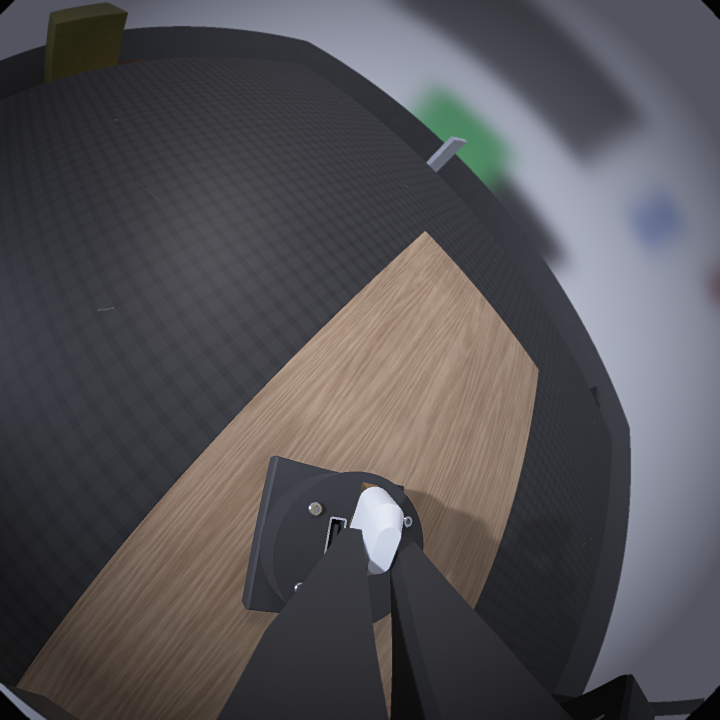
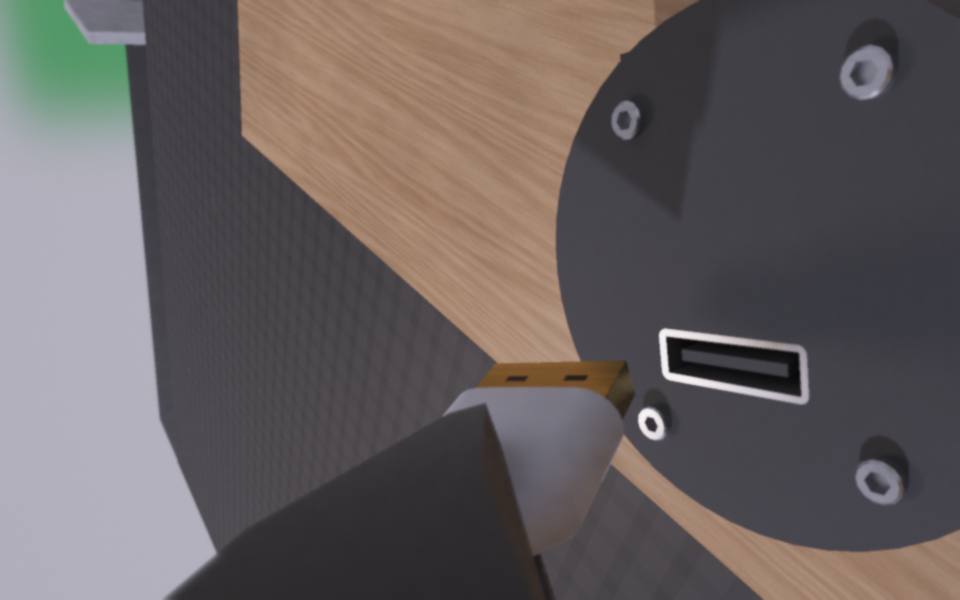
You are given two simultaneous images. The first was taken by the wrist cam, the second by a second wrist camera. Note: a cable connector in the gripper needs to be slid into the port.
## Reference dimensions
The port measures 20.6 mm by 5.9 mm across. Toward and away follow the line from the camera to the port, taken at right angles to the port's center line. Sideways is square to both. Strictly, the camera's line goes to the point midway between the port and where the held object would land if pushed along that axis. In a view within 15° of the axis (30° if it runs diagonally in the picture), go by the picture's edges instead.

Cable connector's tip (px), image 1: (361, 509)
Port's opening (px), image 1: (334, 544)
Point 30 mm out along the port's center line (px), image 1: (378, 557)
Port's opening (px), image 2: (727, 363)
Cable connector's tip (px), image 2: (562, 377)
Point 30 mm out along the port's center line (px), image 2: (566, 431)
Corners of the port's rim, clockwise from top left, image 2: (664, 334), (800, 351), (802, 397), (668, 373)
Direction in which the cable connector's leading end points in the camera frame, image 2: [0.46, -0.46, 0.76]
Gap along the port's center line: 16 mm
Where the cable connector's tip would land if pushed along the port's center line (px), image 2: (639, 350)
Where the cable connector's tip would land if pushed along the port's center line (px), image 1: (340, 507)
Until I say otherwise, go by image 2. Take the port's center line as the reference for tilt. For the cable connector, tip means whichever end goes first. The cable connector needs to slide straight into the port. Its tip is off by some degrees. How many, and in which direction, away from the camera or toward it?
15 degrees, away from the camera.
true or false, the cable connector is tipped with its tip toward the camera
false
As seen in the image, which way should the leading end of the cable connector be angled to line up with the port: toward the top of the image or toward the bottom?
bottom
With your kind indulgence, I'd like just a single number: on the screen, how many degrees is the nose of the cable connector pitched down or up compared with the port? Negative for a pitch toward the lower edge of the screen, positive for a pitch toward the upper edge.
+24°
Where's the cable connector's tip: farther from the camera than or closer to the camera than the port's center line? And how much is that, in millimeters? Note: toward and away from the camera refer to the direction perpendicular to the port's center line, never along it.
14 mm farther
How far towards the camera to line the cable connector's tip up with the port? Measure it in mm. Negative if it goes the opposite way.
14
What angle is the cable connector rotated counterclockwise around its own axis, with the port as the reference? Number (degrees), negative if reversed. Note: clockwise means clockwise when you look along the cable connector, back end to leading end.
0
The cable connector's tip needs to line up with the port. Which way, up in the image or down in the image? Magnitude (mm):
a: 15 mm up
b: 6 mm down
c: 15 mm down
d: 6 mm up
b
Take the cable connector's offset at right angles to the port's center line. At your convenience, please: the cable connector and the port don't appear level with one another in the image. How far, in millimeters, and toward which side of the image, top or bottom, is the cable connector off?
Toward the top, 6 mm
